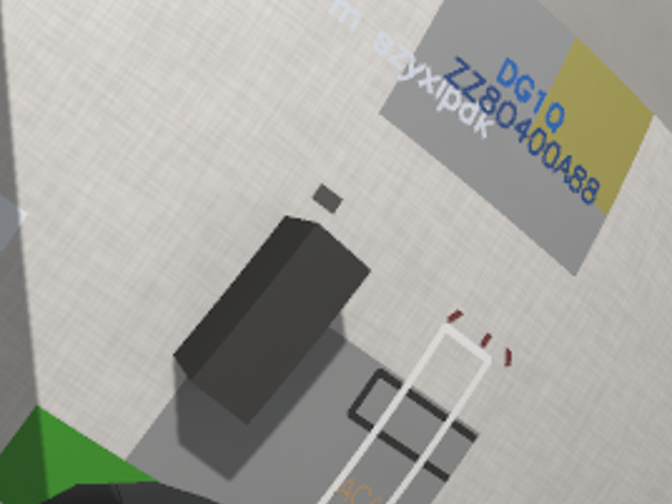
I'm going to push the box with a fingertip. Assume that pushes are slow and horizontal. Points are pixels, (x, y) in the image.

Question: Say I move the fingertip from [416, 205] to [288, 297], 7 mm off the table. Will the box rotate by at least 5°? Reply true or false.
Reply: false
